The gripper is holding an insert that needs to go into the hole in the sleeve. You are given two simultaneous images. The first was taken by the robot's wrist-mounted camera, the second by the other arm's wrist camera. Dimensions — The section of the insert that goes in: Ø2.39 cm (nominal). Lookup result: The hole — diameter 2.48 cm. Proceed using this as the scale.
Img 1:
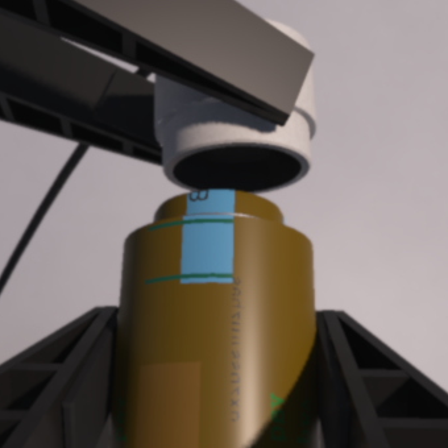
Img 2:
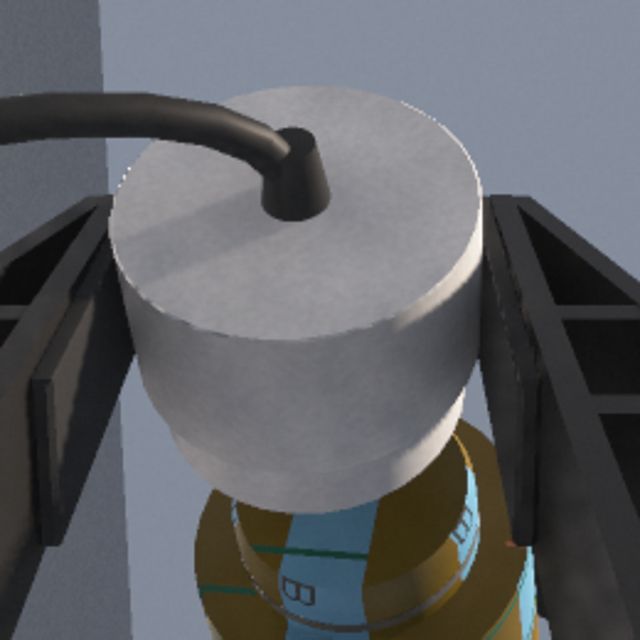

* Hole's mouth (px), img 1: [237, 171]
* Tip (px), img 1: [219, 215]
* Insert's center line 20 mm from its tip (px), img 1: [217, 322]
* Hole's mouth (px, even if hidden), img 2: [315, 383]
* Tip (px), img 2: [351, 483]
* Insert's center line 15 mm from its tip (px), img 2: [370, 578]
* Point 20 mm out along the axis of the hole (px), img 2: [328, 509]
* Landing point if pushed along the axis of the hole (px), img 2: [346, 418]
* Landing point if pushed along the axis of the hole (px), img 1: [217, 165]
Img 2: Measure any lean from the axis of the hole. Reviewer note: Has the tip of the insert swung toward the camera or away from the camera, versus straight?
The tip has swung 3.6° away from the camera.
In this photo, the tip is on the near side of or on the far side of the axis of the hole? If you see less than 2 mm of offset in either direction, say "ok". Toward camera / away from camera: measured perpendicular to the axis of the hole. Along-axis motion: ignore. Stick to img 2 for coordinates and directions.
Near side
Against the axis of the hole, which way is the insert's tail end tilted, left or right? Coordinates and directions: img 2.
Right
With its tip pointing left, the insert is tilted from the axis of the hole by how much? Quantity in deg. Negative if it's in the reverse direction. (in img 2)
+4.0
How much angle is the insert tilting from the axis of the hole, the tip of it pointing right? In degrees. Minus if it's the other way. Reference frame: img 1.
+2.5
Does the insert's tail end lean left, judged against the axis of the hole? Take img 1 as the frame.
Yes
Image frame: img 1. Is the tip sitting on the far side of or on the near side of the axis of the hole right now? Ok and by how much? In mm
4 mm to the near side
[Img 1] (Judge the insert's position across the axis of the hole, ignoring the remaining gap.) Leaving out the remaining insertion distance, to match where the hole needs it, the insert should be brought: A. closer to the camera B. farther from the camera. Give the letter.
B
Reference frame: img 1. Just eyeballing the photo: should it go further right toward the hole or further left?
It should go further right.
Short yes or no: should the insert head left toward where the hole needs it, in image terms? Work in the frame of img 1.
No
